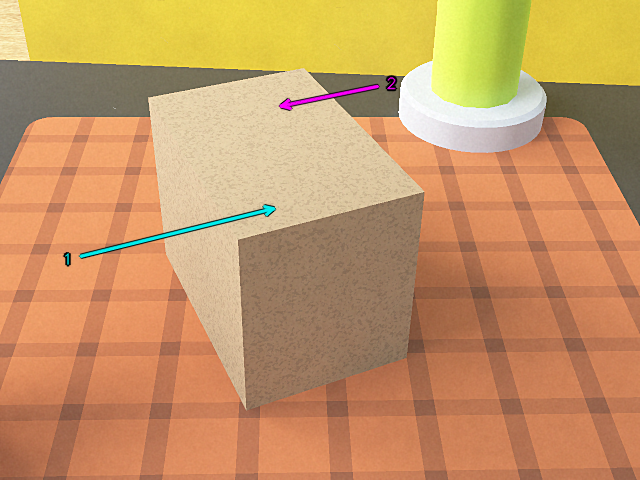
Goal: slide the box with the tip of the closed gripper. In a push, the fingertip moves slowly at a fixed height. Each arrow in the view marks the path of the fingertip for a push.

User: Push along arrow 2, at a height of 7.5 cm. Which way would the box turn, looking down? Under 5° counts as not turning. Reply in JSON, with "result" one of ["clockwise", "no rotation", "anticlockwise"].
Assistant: {"result": "anticlockwise"}
